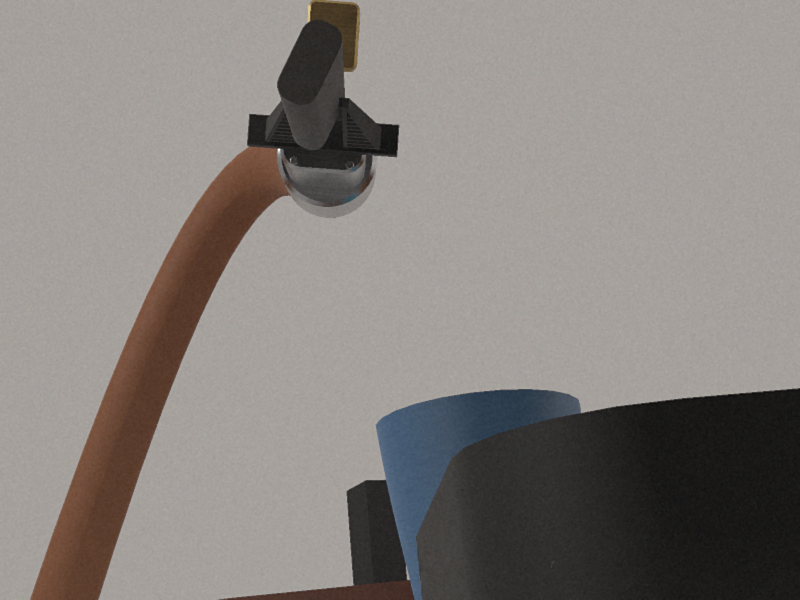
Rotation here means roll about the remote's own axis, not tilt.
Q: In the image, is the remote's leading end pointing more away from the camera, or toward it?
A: Toward

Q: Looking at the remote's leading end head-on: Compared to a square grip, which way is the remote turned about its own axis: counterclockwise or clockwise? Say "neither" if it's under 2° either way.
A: Clockwise

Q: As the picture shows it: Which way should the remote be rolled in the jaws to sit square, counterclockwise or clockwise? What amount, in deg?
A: Counterclockwise, 22°

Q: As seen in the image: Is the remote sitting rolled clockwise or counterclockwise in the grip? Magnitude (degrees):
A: Clockwise, 22°

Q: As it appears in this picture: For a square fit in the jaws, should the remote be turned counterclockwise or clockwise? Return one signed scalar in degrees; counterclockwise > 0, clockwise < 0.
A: 22
